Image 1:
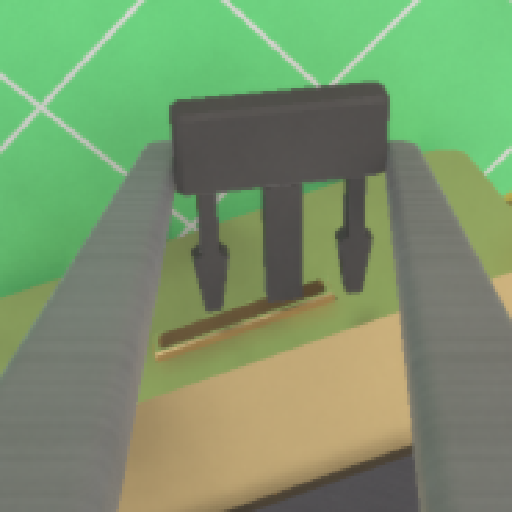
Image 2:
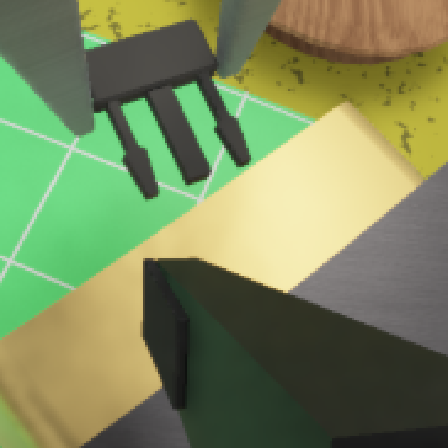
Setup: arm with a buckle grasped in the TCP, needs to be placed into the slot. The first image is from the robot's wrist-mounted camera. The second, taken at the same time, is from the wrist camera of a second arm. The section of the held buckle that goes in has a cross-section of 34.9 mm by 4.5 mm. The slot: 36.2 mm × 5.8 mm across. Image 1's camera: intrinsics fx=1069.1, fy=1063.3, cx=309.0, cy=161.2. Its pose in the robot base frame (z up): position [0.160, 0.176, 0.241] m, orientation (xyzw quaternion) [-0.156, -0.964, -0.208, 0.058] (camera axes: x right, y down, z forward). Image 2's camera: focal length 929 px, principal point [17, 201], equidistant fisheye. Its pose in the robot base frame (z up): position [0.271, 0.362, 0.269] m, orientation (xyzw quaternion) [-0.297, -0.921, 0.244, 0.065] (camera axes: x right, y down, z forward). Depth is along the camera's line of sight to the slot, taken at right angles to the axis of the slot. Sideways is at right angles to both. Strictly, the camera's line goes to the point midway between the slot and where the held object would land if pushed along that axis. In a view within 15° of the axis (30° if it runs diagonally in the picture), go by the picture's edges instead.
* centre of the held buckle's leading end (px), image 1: [283, 295]
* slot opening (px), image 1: [241, 313]
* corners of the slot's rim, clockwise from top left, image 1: [157, 335], [321, 278], [326, 291], [158, 350]
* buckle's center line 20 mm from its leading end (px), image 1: [282, 213]
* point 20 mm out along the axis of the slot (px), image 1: [210, 233]
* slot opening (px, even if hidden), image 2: [182, 229]
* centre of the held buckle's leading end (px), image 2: [199, 179]
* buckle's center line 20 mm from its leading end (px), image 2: [169, 115]
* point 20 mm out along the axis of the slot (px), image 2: [136, 177]
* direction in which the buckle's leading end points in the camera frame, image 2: [0.35, 0.88, -0.31]
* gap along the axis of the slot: 6.0 mm
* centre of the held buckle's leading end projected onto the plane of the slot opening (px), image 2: [214, 195]
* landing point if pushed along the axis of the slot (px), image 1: [292, 319]

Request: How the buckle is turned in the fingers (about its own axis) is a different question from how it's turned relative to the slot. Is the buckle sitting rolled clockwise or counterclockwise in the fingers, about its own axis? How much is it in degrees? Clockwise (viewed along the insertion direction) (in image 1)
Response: 11.4° counterclockwise

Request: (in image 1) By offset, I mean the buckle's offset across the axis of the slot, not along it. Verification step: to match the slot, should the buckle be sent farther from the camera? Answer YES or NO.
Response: YES

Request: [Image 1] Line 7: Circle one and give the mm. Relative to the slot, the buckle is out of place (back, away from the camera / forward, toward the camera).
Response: Forward, toward the camera, 9.0 mm

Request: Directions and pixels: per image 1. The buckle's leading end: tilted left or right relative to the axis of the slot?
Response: left

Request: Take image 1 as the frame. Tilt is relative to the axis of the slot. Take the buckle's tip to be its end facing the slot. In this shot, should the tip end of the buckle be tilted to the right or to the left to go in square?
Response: It should be tilted to the right.

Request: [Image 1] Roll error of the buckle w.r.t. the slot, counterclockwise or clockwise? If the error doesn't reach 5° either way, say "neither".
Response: neither

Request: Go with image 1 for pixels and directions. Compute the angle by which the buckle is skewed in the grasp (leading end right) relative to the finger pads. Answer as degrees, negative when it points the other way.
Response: 0.0

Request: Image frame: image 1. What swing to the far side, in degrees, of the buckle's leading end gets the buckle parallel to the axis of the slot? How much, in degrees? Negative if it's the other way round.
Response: -10.7

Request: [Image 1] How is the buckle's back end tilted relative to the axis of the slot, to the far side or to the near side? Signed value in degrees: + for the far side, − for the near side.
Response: -10.7

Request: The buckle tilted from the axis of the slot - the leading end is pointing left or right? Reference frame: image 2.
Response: left

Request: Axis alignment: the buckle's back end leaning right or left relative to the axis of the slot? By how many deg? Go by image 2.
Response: 17.2° right
